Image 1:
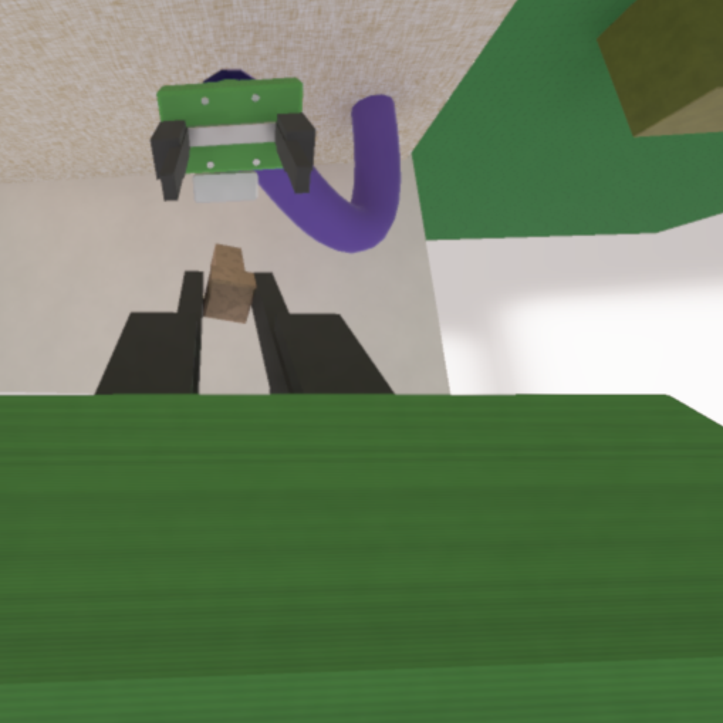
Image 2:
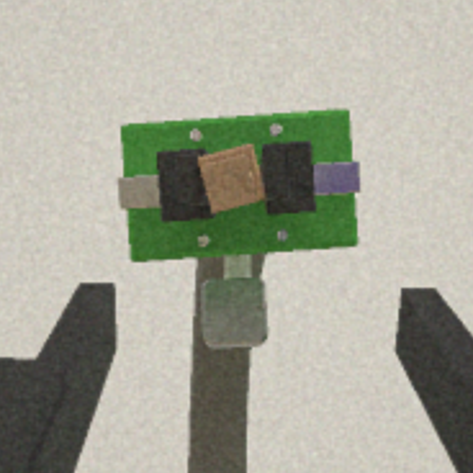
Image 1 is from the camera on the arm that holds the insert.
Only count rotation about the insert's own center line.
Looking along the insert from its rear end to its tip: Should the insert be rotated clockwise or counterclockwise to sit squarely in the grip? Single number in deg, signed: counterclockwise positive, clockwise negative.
10.8
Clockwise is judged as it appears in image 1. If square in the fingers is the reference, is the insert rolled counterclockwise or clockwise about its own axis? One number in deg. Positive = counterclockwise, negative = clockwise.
-10.8
